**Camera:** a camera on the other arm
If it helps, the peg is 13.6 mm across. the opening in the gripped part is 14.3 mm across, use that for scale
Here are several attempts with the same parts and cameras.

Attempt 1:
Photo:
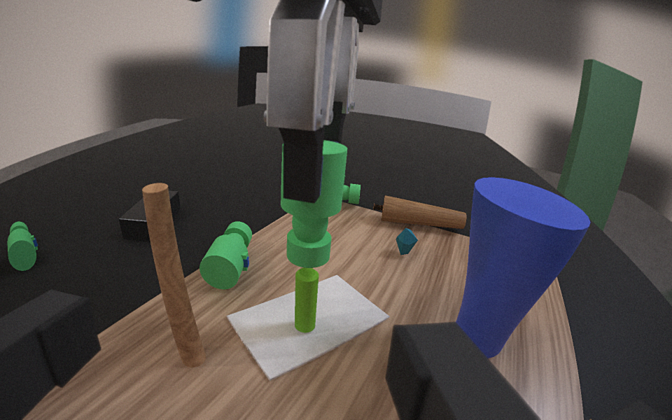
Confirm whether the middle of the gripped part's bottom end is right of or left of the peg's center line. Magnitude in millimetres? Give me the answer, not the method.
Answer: 0.0 mm
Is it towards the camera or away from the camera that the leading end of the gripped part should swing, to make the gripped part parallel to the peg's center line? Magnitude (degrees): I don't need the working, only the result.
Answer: 0.0°
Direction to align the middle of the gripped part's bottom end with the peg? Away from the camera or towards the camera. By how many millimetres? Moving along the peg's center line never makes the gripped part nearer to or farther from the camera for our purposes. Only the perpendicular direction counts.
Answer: 0.0 mm
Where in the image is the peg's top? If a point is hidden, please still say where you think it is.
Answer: [307, 271]
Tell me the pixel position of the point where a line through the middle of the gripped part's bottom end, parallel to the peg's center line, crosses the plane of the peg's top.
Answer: [307, 271]
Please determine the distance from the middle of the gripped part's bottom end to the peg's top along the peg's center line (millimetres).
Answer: 11.0 mm

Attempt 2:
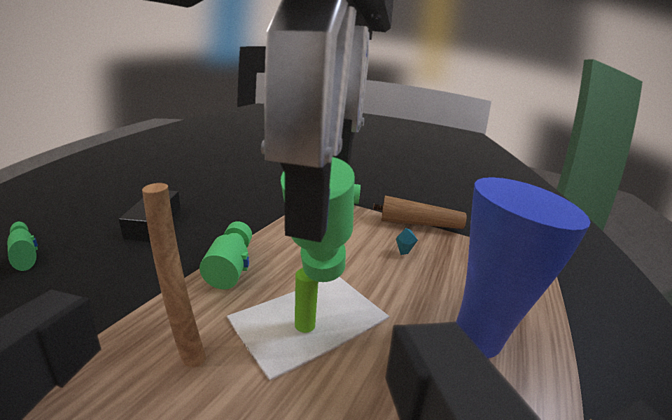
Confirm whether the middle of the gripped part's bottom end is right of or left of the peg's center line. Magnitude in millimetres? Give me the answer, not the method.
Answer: right, 9.2 mm
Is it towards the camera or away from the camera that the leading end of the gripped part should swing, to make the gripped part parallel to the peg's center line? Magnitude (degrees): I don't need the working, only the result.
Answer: towards, 19.4°
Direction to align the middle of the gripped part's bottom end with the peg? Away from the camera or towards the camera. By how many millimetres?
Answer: away, 1.6 mm
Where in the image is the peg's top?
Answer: [307, 271]
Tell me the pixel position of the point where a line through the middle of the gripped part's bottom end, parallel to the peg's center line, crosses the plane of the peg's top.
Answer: [323, 274]
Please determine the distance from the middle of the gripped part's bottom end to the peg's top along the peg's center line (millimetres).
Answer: 7.0 mm

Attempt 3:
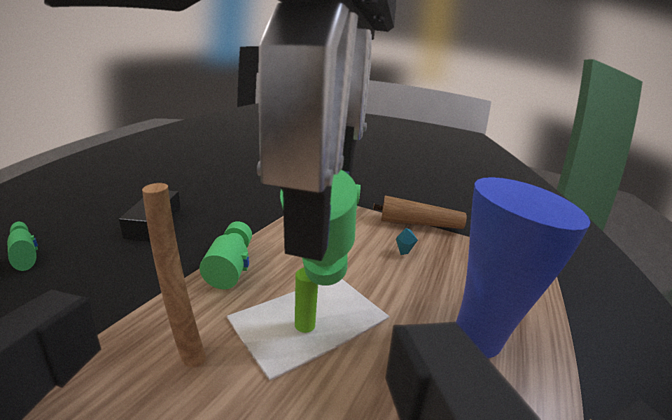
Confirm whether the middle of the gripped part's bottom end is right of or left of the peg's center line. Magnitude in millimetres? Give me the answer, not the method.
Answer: right, 10.3 mm
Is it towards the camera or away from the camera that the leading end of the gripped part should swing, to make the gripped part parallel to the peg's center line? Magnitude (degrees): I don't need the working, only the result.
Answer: towards, 26.5°
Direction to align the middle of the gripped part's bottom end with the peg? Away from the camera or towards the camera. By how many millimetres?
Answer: away, 2.2 mm
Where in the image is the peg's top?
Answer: [307, 271]
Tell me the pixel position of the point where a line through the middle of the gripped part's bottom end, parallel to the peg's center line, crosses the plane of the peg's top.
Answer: [325, 275]
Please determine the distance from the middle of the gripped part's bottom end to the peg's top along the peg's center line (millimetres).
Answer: 6.1 mm

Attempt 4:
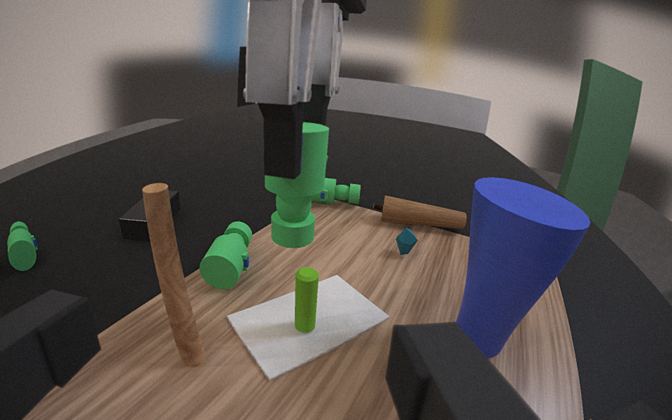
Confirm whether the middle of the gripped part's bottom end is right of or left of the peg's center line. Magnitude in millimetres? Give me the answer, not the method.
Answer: left, 9.2 mm
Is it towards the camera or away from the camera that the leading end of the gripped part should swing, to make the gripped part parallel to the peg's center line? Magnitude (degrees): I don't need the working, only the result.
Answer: 0.0°
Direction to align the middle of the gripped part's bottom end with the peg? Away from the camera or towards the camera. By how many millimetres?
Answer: towards, 6.6 mm
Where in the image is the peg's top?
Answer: [307, 271]
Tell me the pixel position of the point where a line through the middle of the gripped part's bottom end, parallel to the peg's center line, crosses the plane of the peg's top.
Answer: [291, 264]
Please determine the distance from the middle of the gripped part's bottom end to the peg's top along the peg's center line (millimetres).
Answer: 18.8 mm

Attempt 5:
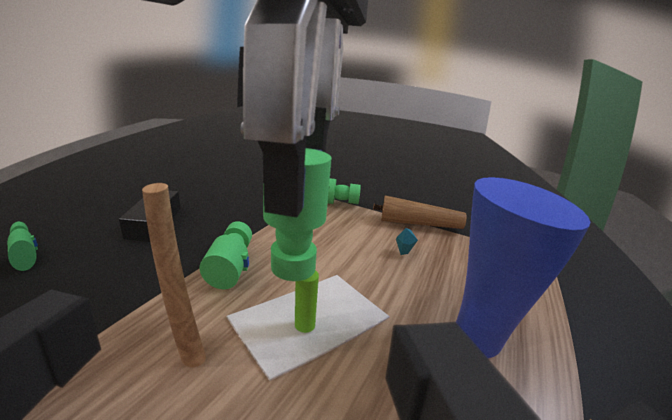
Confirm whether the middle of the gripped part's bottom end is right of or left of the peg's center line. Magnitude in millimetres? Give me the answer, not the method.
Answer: left, 7.9 mm
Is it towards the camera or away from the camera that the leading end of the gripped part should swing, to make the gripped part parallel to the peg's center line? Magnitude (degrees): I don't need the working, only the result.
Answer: 0.0°
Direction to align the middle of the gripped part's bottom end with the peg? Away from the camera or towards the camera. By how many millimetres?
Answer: away, 8.0 mm
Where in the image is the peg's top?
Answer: [307, 271]
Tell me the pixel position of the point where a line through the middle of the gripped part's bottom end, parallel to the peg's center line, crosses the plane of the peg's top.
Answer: [293, 279]
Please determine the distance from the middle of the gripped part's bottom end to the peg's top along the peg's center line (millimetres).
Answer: 7.9 mm

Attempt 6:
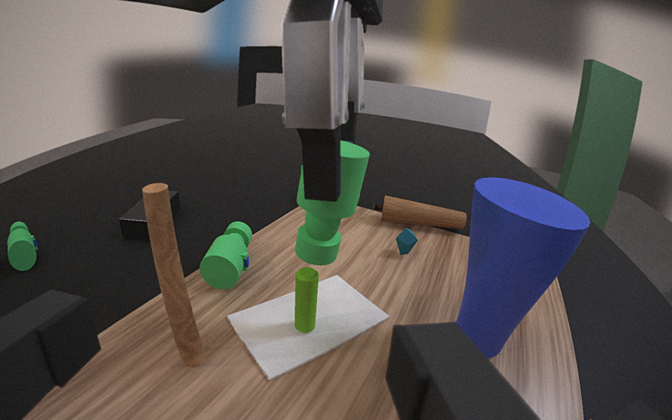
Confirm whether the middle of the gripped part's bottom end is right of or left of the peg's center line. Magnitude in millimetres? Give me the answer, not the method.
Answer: right, 4.2 mm
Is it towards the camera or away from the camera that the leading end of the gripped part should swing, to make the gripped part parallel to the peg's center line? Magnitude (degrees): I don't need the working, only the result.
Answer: towards, 1.6°
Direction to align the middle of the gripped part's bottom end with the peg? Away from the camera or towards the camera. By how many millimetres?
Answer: towards, 2.9 mm
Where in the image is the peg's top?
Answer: [307, 271]
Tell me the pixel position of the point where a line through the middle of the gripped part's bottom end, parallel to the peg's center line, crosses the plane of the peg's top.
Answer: [314, 269]
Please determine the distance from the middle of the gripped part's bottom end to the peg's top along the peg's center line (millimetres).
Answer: 11.5 mm

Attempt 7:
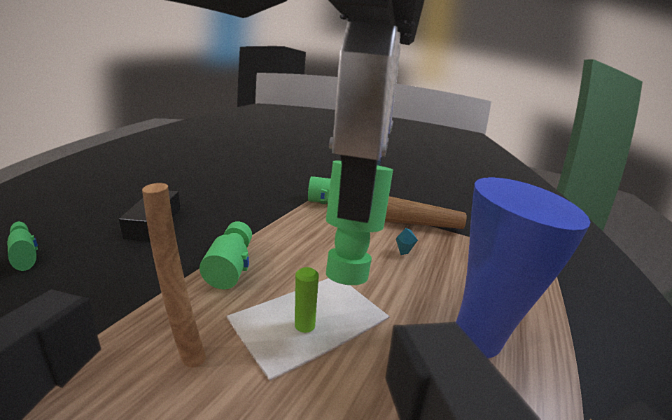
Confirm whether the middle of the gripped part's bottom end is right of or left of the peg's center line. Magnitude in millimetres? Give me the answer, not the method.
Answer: right, 22.6 mm
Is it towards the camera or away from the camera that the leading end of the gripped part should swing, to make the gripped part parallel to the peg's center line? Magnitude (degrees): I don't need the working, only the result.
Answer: away, 11.2°
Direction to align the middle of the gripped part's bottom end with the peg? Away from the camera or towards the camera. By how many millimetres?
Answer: away, 3.7 mm
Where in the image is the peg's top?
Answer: [307, 271]
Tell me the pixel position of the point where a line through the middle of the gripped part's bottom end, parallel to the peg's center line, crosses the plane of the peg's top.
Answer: [346, 279]
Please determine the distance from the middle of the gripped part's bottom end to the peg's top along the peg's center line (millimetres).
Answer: 2.5 mm
